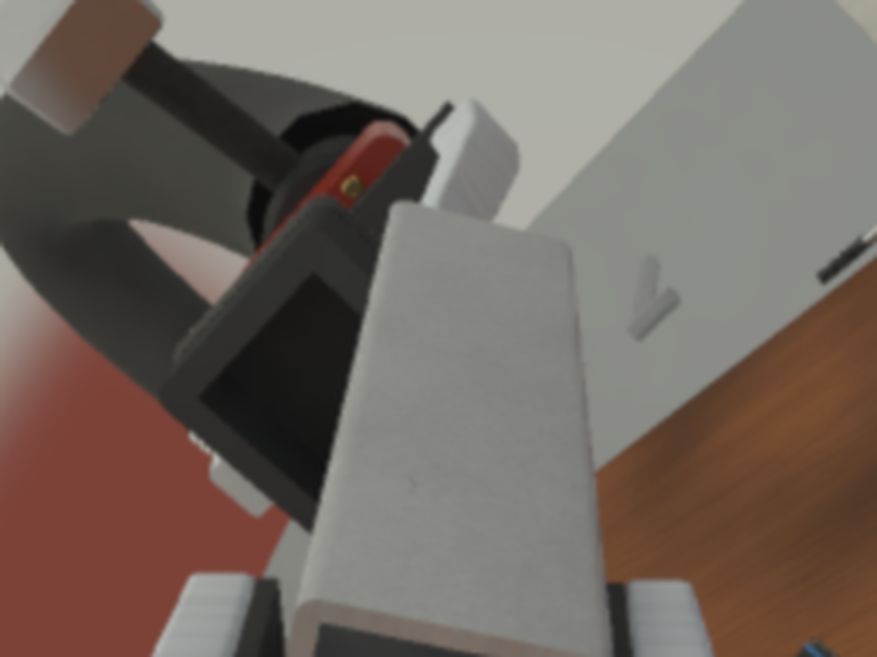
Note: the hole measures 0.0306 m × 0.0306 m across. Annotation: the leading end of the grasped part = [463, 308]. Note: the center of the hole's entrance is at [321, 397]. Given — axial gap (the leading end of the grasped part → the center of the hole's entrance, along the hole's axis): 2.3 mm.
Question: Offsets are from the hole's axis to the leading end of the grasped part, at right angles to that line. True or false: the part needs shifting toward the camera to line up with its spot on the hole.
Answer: False

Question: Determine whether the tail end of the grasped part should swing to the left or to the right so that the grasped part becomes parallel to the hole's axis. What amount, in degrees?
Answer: 1.2 deg right

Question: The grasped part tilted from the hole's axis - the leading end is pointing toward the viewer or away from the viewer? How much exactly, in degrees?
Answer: 7.9 deg toward

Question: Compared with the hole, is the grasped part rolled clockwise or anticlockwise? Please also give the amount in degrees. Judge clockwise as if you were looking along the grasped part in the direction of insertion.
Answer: 31.5 deg anticlockwise

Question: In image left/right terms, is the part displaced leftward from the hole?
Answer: No

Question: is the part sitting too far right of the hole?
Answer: yes
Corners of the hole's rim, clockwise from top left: [313, 270], [446, 397], [328, 513], [196, 398]
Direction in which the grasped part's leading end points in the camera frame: [0.02, -0.60, 0.80]
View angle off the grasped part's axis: 21.6 deg
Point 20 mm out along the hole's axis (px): [310, 436]
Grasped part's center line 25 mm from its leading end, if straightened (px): [465, 350]
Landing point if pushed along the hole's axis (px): [463, 304]
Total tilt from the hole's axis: 8.0 deg
